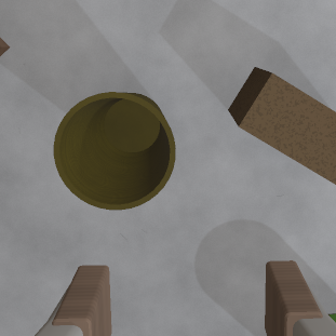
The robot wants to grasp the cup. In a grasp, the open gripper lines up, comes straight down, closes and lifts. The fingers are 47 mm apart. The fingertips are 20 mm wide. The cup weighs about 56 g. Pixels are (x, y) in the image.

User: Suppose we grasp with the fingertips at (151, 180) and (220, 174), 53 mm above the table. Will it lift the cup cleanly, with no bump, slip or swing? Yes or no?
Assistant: No
